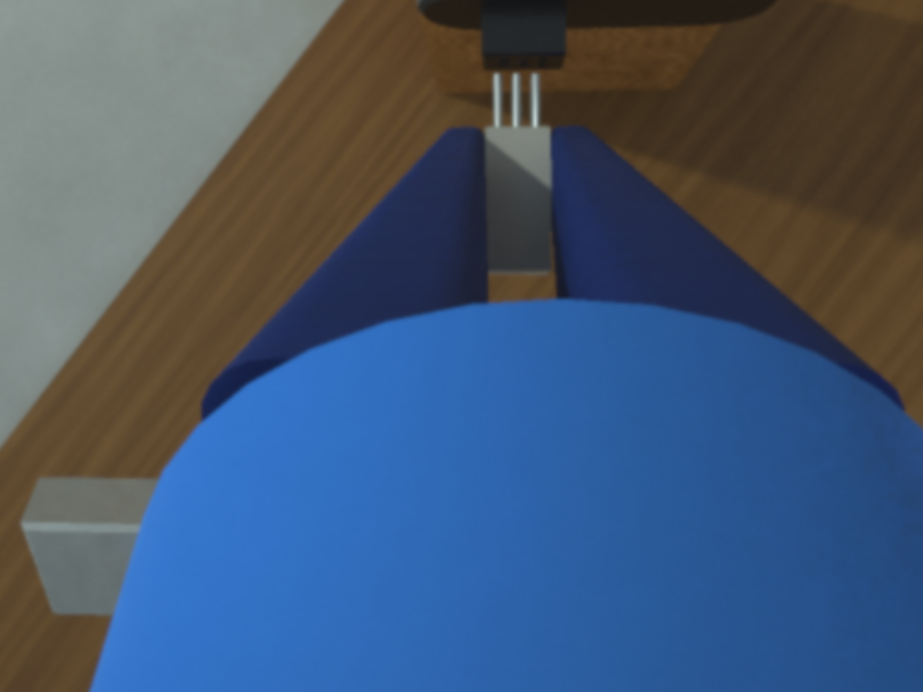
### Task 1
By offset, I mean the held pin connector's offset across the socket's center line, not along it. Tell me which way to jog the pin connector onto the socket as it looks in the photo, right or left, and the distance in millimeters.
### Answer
Right, 1 millimeter
